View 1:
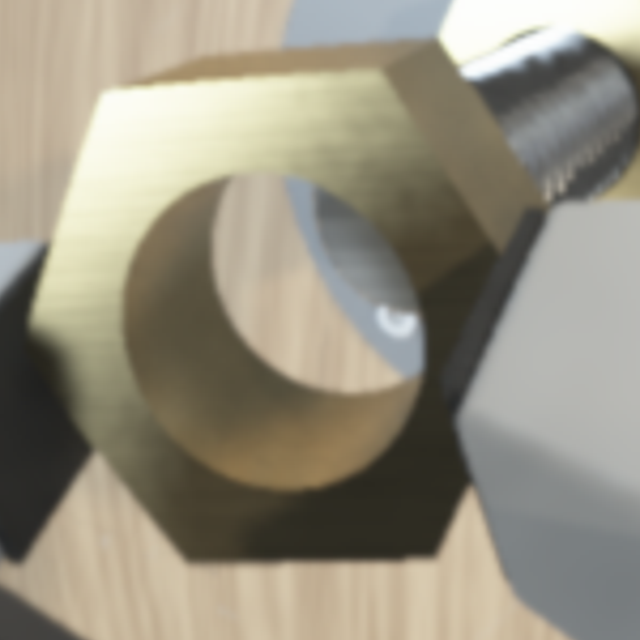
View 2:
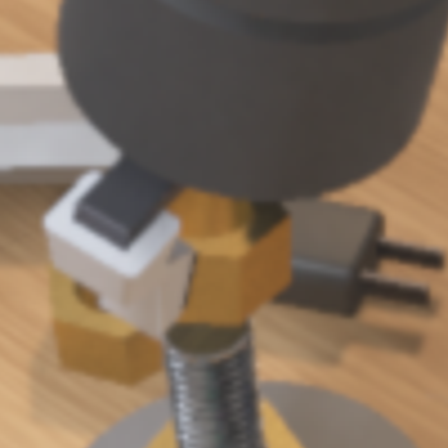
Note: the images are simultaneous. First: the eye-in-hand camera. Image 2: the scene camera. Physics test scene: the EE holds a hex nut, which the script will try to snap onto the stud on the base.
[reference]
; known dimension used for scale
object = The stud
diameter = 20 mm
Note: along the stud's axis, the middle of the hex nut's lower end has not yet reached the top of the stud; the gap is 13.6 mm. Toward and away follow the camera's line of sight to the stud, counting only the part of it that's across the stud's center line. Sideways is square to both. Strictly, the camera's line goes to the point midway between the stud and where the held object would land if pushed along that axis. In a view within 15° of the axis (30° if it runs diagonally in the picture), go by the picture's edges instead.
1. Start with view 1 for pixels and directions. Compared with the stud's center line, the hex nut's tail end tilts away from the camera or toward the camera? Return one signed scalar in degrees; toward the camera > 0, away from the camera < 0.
9
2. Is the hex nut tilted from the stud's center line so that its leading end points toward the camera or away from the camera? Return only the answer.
Away
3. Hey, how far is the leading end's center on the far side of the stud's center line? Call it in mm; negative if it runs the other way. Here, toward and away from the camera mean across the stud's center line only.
0
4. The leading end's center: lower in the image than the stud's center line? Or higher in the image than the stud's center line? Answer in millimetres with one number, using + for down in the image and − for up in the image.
0
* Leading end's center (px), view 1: (339, 260)
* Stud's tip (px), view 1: (408, 210)
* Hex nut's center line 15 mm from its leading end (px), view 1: (276, 326)
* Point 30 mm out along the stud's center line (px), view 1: (228, 336)
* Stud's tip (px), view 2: (206, 325)
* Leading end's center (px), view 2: (201, 278)
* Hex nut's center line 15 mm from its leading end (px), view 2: (200, 218)
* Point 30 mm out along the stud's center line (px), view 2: (192, 220)
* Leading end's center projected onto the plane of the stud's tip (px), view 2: (206, 325)
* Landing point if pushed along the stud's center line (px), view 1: (410, 212)
